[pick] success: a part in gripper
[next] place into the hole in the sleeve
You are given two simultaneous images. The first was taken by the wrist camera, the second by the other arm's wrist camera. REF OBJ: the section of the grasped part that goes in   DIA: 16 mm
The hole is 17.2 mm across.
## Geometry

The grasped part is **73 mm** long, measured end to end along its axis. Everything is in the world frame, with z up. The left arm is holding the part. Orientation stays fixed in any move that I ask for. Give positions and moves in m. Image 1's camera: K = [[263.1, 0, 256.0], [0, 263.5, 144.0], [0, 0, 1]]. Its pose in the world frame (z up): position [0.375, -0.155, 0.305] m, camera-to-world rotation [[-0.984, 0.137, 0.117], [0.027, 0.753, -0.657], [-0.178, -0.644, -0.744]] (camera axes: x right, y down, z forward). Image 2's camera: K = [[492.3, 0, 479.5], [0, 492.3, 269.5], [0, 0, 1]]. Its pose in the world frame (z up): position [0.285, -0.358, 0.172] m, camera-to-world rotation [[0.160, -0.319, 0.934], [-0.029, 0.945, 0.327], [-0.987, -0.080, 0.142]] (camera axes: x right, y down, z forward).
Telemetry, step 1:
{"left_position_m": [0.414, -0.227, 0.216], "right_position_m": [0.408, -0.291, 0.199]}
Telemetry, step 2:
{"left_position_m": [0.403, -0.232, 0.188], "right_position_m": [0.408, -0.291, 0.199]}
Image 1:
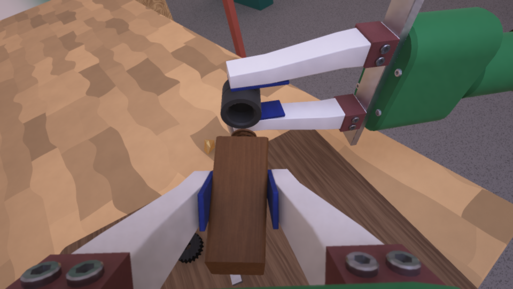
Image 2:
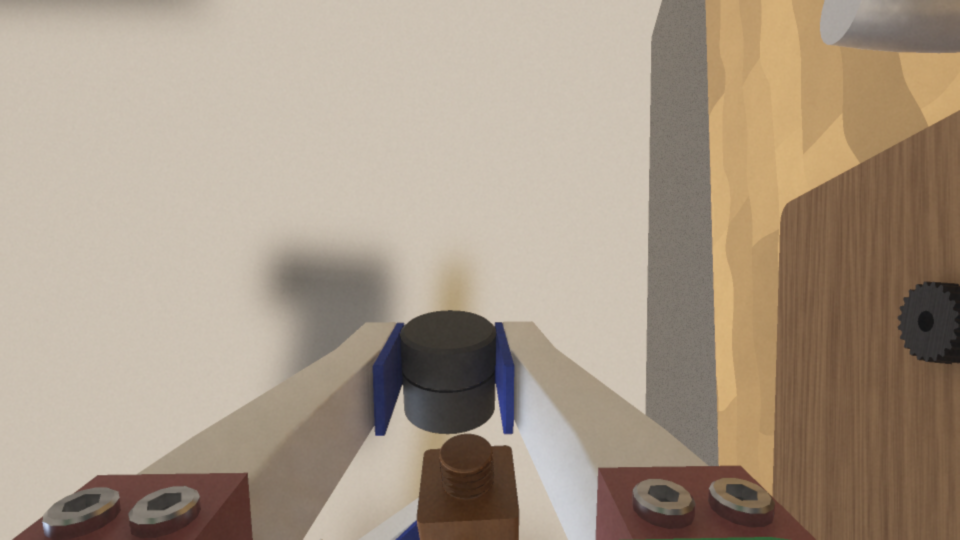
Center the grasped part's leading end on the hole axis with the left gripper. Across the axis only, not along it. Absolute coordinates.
[0.404, -0.232, 0.193]
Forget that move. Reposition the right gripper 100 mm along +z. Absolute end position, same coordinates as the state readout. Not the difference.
[0.408, -0.291, 0.299]
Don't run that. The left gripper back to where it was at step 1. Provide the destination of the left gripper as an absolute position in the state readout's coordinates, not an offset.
[0.414, -0.227, 0.216]
